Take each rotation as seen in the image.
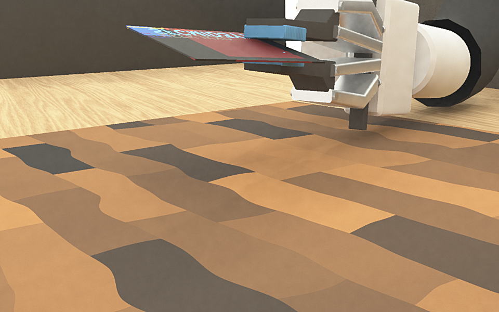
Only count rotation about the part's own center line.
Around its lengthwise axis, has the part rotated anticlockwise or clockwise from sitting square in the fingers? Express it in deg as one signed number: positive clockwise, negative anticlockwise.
15
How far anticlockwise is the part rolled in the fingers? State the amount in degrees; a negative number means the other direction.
-15
